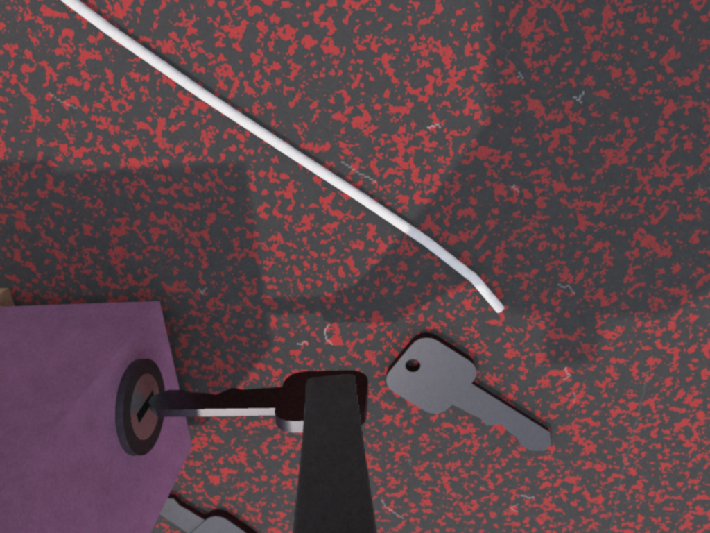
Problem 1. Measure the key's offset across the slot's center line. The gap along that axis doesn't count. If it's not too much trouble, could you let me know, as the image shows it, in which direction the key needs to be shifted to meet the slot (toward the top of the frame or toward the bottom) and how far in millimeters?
Toward the bottom of the frame, 1 mm
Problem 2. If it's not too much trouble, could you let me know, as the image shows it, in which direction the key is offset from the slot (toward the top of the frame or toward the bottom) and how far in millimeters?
Toward the top of the frame, 1 mm
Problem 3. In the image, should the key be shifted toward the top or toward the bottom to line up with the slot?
Toward the bottom
